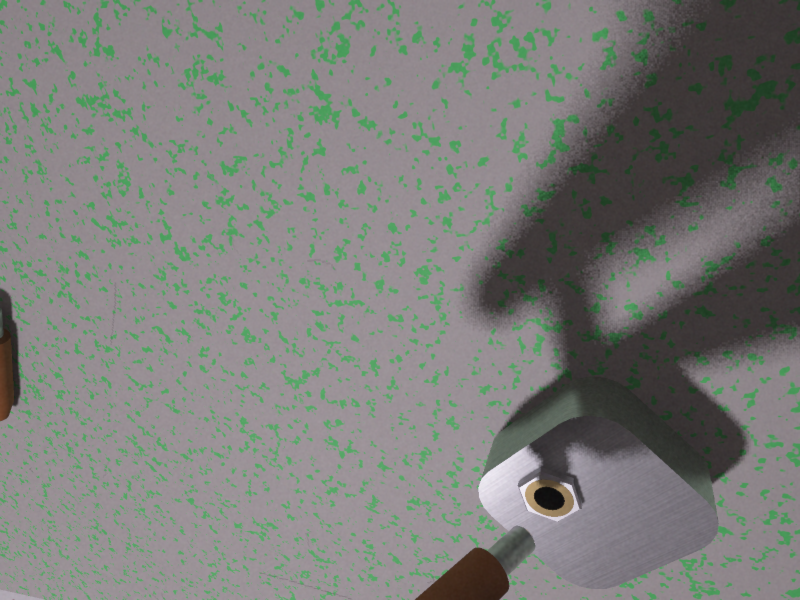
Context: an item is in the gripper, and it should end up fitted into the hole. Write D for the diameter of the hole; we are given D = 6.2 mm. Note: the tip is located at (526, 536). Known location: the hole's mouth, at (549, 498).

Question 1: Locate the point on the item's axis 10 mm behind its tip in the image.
(492, 567)

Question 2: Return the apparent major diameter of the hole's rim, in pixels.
32

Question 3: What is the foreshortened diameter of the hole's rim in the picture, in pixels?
22

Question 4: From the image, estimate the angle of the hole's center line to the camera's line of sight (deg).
44

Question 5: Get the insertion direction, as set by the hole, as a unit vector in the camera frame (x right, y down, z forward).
[0.33, -0.42, 0.85]

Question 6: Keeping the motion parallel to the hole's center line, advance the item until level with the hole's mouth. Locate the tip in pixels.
(532, 500)

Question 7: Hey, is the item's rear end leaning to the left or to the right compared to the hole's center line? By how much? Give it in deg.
28 deg left

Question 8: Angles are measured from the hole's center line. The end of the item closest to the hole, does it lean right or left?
It leans right.

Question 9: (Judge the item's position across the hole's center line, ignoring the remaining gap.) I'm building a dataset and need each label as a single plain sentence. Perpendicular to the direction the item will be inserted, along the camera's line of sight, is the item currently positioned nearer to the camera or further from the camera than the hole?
It is positioned further from the camera.

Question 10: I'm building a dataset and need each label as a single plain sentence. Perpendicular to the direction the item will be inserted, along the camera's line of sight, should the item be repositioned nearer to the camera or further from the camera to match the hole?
It should be repositioned nearer to the camera.

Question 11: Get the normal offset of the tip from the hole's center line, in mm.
4
